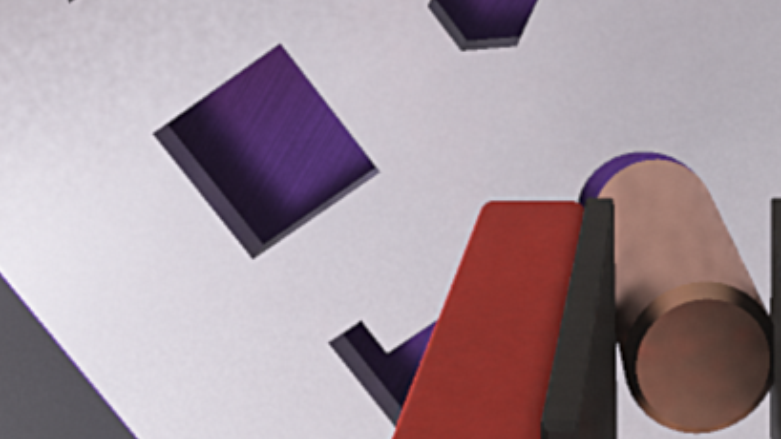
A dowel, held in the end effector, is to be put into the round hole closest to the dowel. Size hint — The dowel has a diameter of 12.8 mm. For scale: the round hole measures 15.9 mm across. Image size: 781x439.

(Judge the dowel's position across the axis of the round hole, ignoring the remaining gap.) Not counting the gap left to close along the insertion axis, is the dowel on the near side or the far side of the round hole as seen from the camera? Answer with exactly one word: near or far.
near
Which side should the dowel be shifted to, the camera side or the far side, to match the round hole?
The far side, 6.9 mm.
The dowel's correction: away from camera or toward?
Away from the camera.
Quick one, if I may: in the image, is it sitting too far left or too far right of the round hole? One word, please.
right
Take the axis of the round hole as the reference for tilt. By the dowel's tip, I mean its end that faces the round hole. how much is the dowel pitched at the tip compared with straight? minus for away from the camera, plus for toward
-4°
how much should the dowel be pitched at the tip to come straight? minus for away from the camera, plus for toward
+4°
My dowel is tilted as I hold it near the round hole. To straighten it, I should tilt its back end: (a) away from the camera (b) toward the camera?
a
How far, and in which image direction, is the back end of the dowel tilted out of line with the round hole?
8° to the right
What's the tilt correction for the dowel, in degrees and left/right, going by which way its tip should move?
8° right
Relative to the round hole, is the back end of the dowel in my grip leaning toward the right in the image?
Yes
